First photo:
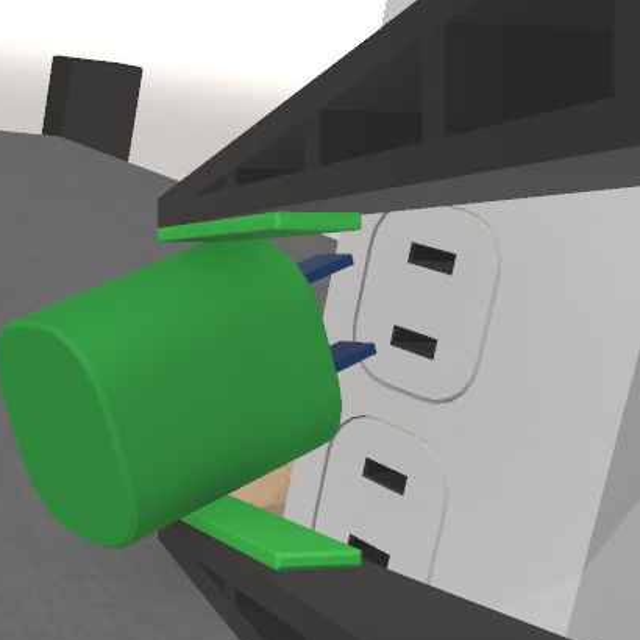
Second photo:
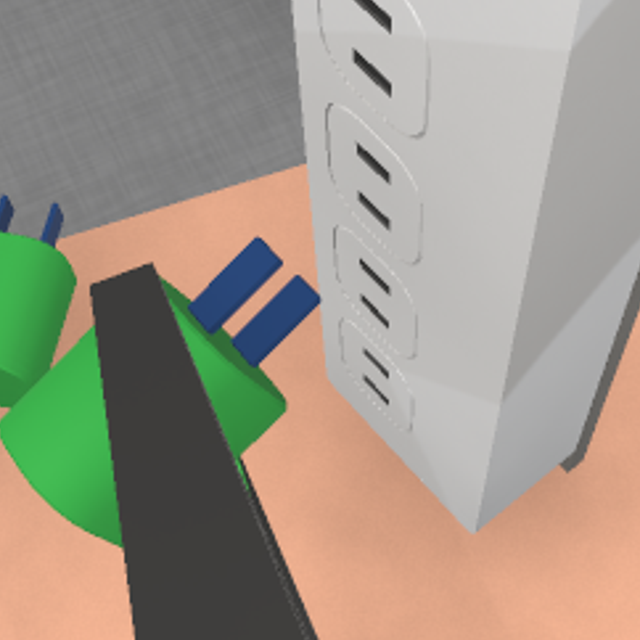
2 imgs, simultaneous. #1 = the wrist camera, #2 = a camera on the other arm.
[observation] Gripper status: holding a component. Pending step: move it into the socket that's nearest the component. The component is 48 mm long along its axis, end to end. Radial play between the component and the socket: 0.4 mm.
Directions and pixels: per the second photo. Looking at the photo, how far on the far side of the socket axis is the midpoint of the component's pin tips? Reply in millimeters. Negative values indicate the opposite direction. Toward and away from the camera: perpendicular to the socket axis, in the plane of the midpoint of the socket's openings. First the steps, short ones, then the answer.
The second photo: tip at (291, 268), socket at (373, 187)
The first photo: tip at (349, 302), socket at (422, 300)
Let g be the gap along the axis, d the offset away from the second photo's camera, and s the offset downward in the second photo
s ≈ 2.6 mm
In the second photo it looks 17.1 mm out along the axis: 0.93 g + 0.36 d = 17.1
In the first photo it looks 0.2 mm across the axis (down is positive): 0.74 d + 0.68 s = 0.2
Solving: g = 19.2 mm, d = -2.1 mm
Answer: -2.1
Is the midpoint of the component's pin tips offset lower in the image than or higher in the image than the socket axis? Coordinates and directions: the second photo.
lower
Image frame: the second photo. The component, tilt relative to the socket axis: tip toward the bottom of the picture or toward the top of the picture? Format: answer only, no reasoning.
up
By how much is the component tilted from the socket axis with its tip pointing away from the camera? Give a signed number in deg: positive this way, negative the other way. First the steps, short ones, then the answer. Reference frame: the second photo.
If it were straight, the component would be seen about 74° from end-on
It's seen about 92° from end-on
Its rear end leans 92 - 74 = 18° further from the camera, so its tip points nearer to the camera
Answer: -18
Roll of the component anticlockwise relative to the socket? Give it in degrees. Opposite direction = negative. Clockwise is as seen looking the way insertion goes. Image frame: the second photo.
14
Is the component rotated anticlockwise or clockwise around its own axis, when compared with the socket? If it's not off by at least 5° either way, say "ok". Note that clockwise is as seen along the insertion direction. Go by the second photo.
anticlockwise
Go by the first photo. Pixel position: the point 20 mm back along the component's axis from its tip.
(237, 353)
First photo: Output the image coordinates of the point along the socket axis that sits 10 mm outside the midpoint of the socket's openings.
(375, 301)
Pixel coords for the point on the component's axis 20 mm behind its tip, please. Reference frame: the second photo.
(199, 360)
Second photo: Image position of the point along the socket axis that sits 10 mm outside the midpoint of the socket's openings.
(324, 223)
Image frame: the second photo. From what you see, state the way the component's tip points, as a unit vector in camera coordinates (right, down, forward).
[0.71, -0.69, -0.10]
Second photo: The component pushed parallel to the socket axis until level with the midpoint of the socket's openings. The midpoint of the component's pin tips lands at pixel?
(387, 198)
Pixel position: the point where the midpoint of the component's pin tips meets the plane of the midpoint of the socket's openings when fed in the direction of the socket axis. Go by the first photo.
(441, 301)
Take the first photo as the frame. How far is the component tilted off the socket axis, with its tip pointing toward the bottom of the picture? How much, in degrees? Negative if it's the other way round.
-19
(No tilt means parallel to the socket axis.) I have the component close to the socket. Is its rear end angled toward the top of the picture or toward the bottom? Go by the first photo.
Bottom
